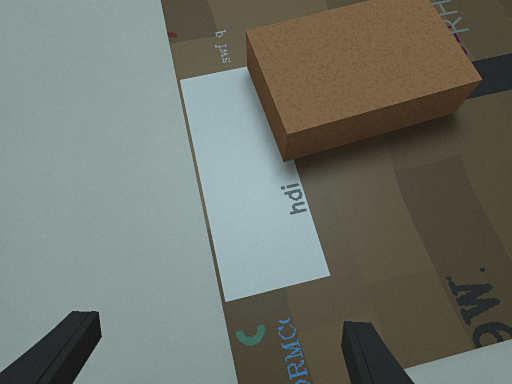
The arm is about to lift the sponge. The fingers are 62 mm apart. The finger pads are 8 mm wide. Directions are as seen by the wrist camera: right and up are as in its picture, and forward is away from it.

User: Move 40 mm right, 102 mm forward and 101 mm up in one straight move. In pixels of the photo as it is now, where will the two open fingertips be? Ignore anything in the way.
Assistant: [256, 64] and [374, 67]

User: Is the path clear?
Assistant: No.

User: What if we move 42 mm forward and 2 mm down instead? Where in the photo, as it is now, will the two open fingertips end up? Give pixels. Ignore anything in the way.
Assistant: [148, 288] and [315, 294]

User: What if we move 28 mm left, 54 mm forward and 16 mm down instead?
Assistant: [86, 315] and [240, 321]
